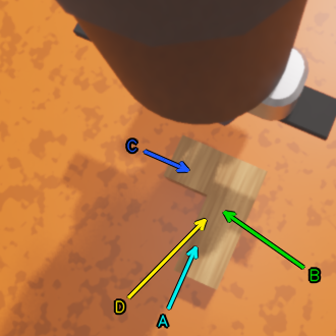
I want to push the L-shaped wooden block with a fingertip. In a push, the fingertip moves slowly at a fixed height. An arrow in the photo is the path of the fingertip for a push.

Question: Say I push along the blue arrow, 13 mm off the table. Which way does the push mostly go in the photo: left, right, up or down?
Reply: right

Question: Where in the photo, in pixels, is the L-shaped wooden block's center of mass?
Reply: (214, 205)

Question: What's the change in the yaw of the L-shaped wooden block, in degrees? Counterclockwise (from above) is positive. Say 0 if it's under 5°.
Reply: -9
